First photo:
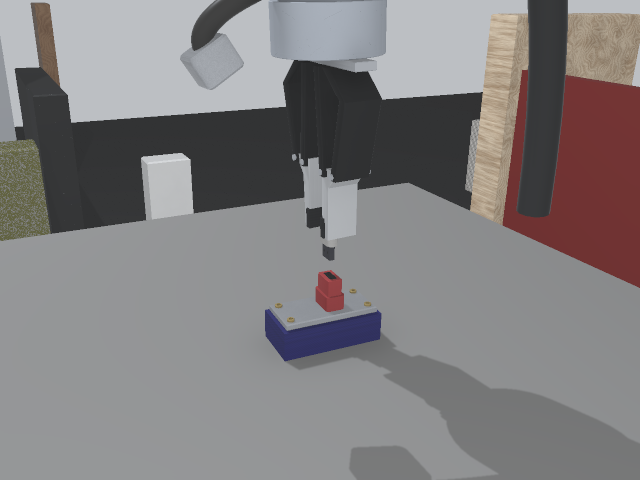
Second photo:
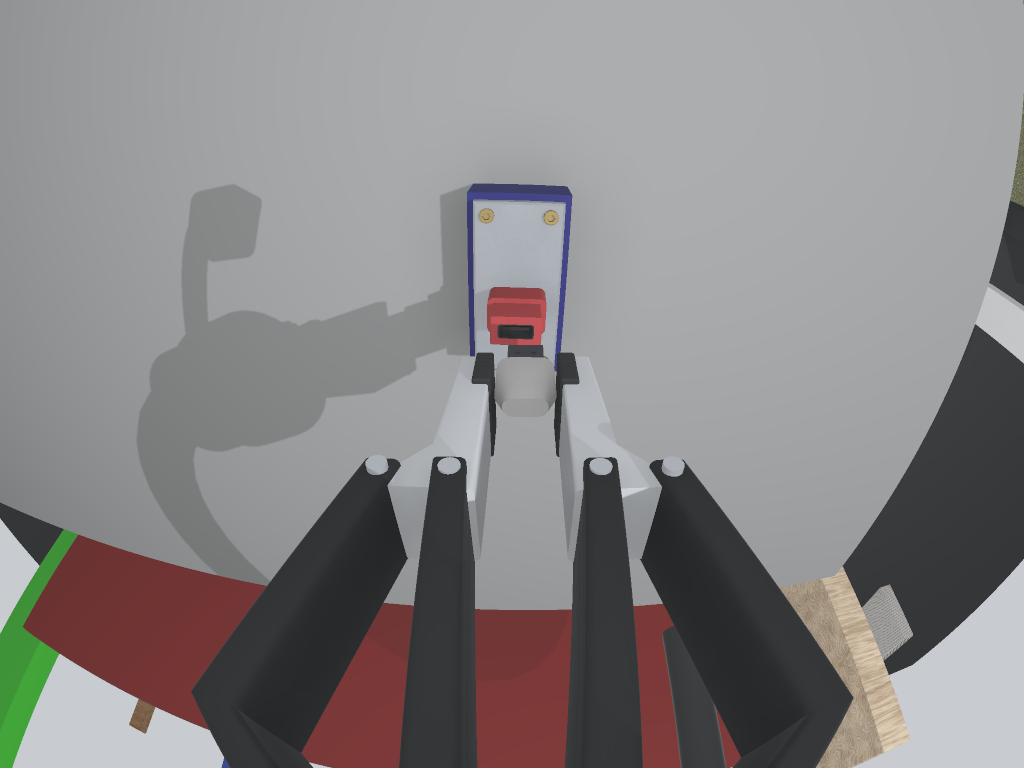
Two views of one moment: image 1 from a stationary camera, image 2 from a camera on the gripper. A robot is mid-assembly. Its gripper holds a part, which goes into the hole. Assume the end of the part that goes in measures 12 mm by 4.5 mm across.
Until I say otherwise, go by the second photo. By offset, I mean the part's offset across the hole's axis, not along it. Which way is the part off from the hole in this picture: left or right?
right
